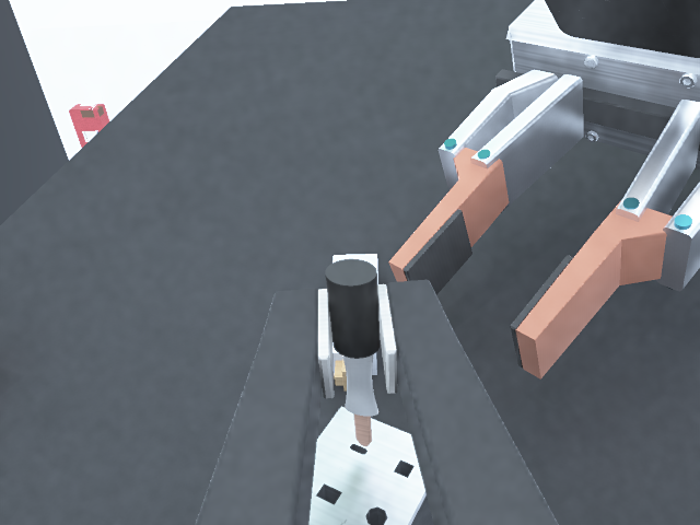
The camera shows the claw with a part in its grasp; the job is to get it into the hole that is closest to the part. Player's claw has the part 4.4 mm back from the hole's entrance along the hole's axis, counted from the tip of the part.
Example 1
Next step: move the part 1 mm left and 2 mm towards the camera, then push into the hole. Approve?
Not yet. That move goes the wrong way. Turn the part 12° clockwise, as seen from its upper end. Move the part 1 mm left and 2 mm away from the camera. Then slide it straight in.

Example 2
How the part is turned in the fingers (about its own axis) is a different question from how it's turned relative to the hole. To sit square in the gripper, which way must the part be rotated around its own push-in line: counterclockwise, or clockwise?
It must be rotated counterclockwise, by 20 degrees.

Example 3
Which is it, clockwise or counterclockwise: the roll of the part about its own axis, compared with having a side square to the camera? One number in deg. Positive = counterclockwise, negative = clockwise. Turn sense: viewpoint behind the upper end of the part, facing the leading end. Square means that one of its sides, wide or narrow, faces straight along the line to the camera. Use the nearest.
-20

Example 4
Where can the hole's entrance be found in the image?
(358, 449)

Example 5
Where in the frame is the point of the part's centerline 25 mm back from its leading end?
(358, 371)

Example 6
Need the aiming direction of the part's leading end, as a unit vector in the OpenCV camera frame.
[0.06, 0.81, 0.59]

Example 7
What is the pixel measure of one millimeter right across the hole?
4.0

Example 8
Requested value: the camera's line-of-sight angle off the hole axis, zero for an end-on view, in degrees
38

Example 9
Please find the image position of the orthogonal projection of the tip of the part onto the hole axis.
(357, 437)

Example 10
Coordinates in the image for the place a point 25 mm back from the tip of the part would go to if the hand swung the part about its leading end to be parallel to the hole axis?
(358, 371)

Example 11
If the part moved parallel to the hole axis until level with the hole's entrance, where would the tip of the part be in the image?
(365, 456)
